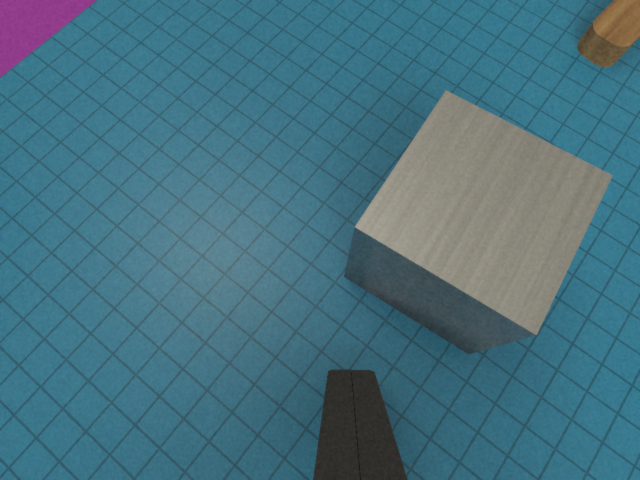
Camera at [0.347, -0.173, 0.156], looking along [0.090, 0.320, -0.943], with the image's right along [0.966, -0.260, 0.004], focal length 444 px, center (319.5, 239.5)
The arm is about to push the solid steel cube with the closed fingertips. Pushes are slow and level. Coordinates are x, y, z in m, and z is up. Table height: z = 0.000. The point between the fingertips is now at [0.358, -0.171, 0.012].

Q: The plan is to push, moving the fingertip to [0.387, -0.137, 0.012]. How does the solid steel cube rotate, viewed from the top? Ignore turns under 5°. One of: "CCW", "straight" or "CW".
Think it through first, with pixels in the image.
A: The push goes from [350, 377] to [402, 255].
In the image, it goes mostly up.
The center of mass is at [458, 233]. Projected to the push's height, it's at [446, 247].
The push's line passes left of the center of mass.
Pushing up, left of the center of mass, turns it clockwise.
Answer: CW
